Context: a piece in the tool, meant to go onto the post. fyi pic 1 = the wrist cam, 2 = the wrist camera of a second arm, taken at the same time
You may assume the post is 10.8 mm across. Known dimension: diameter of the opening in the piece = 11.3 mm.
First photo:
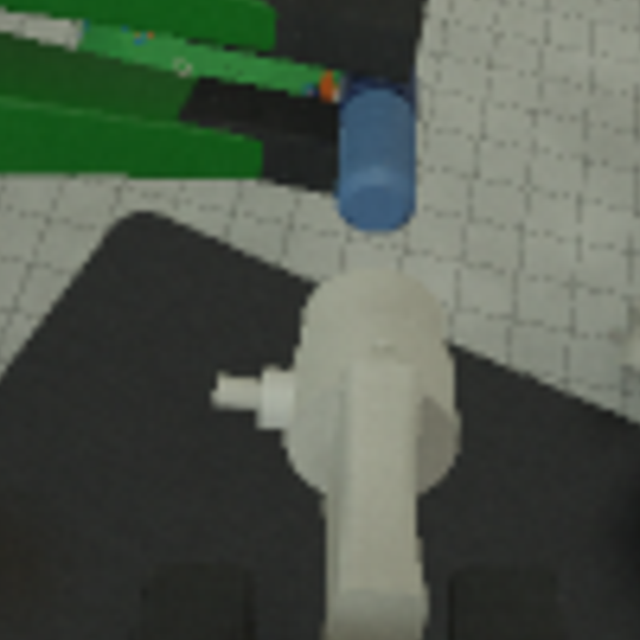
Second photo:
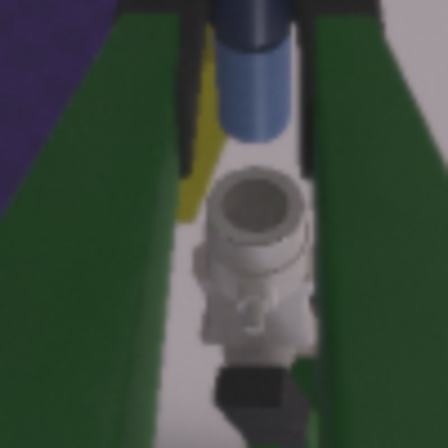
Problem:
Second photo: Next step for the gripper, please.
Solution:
It's lined up and straight, so push it straight on.
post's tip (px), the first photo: [376, 208]
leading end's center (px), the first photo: [374, 323]
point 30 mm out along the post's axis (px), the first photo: [373, 353]
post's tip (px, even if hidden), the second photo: [254, 122]
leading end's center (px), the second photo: [255, 204]
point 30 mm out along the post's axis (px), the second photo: [255, 221]
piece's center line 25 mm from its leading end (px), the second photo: [256, 272]
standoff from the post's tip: 24.3 mm
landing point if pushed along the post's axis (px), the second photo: [254, 122]
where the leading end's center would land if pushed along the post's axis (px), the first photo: [376, 208]
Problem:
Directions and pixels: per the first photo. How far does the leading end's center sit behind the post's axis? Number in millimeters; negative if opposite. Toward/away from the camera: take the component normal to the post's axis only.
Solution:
0.0
